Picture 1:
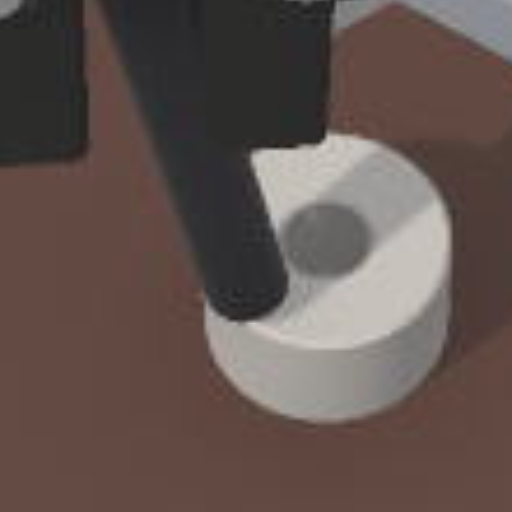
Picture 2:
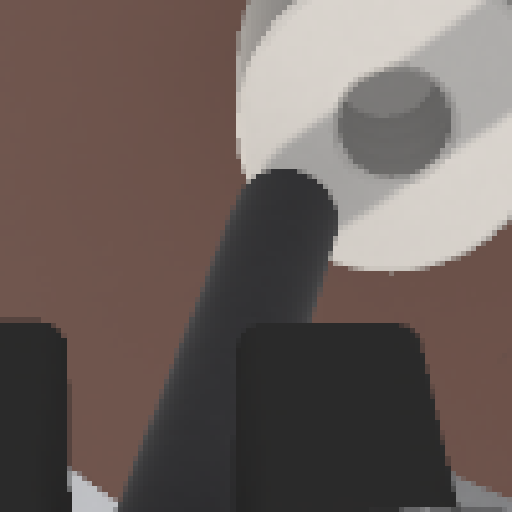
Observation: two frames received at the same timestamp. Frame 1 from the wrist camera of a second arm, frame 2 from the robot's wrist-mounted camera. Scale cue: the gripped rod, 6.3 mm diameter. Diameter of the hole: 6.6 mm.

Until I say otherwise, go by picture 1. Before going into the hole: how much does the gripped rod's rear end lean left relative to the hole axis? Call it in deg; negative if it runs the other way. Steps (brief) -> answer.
Leading end at [246, 284]
30 mm back along its center line: [171, 68]
If it were straight, that would be at [237, 57]
The difference has a component of 66.4 px left
At about 15.17 px/mm, that's 66.4 / 15.17 = 4.4 mm
Its rear end leans asin(4.4 / 30) = 8° that way, so its leading end points right
=> 8
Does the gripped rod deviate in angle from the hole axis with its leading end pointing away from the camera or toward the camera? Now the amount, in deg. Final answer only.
Away, 1°
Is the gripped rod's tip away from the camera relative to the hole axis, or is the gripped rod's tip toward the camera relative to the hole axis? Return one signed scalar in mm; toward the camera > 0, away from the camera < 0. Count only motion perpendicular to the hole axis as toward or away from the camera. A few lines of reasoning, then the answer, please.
Picture 1: leading end at [246, 284], hole at [326, 236]
Picture 2: leading end at [285, 219], hole at [395, 126]
Let g be the gap along the axis, d the offset away from picture 1's camera, and s the offset to the right in picture 1
s ≈ -5.9 mm
In picture 1 it looks -3.5 mm out along the axis: 0.51 g + 0.86 d + 0.02 s = -3.5
In picture 2 it looks 4.1 mm out along the axis: 0.35 g - 0.9 d + 0.26 s = 4.1
Solving: g = 2.4 mm, d = -5.3 mm
=> 5.3
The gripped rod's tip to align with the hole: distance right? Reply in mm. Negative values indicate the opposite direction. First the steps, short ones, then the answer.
Leading end at [246, 284], hole at [326, 236]
Gap along the axis ≈ 2.4 mm
Pushed straight in, it lands at [247, 300]
Its miss has a component of 80.1 px left
Scale that way ≈ 13.58 px/mm
Offset = 80.1 / 13.58 = 5.9 mm
=> 5.9
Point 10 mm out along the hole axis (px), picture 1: [325, 165]
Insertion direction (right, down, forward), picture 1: [-0.02, 0.51, 0.86]
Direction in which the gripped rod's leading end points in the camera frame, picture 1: [0.12, 0.48, 0.87]
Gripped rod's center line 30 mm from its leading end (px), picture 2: [203, 465]
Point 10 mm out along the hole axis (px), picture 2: [405, 192]
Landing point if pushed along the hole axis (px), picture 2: [284, 203]
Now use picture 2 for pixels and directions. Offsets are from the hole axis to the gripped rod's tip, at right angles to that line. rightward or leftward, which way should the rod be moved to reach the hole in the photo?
rightward
